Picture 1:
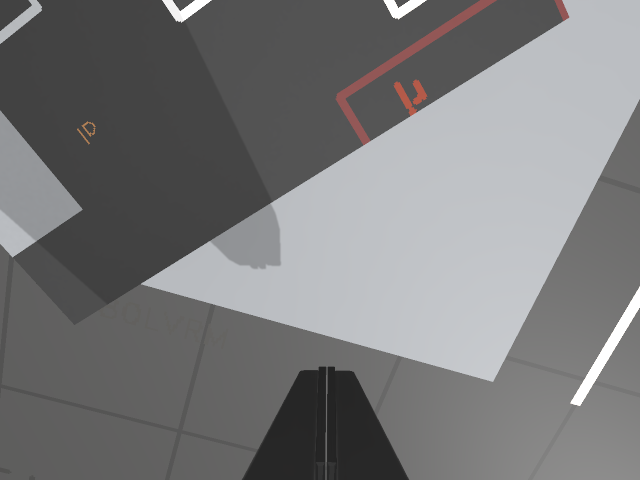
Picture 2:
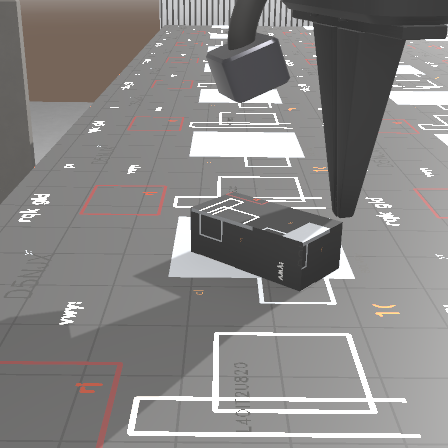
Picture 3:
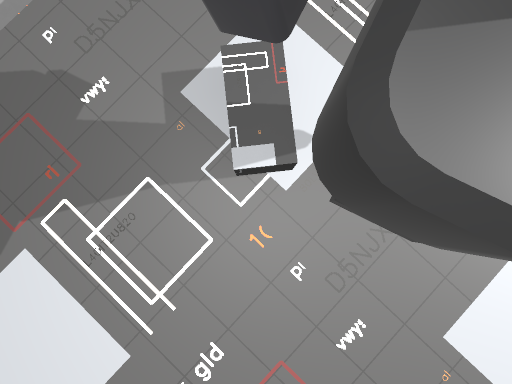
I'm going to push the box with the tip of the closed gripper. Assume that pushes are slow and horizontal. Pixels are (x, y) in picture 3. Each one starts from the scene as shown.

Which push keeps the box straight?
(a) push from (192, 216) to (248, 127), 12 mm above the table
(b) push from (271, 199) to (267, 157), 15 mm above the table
(b)
